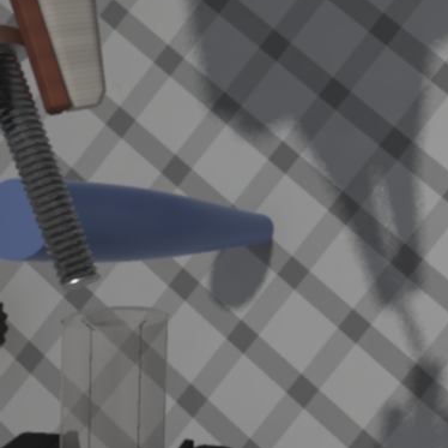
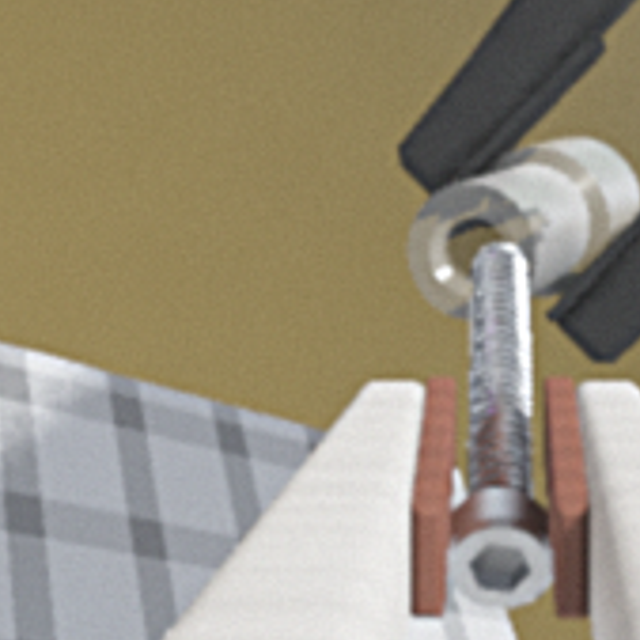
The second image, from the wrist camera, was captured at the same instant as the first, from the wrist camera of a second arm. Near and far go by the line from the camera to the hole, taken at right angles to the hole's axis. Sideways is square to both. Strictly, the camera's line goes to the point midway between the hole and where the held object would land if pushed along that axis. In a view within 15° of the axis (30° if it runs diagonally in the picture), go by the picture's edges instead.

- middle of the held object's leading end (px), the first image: (81, 284)
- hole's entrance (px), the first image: (116, 317)
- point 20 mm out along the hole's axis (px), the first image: (120, 136)
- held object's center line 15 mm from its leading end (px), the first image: (34, 157)
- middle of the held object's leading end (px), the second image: (499, 265)
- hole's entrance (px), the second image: (471, 251)
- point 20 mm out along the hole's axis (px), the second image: (384, 289)
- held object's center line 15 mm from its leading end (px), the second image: (499, 395)
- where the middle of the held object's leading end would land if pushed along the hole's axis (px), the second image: (513, 258)
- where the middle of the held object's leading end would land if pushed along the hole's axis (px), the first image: (81, 320)

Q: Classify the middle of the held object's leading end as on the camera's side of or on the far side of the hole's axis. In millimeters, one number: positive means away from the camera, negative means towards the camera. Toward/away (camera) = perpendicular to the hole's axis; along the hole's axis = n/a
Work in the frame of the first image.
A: -0.3

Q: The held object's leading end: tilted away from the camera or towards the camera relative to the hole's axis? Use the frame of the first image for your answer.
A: towards

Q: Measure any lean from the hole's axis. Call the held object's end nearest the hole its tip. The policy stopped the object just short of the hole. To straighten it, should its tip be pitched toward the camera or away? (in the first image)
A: Its tip should be pitched away from the camera.

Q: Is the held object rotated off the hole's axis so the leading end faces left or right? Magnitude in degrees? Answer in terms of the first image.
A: 18° right

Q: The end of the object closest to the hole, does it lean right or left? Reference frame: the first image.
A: It leans right.

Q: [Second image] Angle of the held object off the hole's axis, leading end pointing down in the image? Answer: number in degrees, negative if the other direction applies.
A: -29
